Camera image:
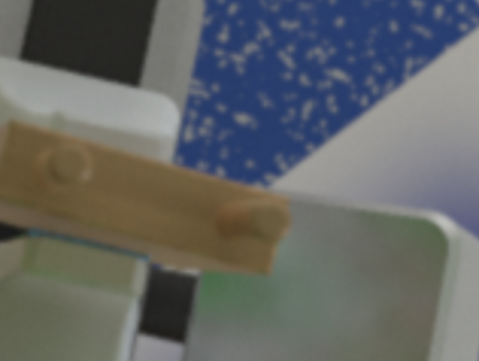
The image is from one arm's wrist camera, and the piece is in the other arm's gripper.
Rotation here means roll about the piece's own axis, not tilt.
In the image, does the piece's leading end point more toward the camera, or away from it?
Toward
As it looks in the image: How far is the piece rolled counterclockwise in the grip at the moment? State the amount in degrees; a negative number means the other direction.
-3
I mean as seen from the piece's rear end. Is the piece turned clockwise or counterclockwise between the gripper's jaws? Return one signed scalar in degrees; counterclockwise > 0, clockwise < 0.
3
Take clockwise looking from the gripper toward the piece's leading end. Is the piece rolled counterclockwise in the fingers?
Yes
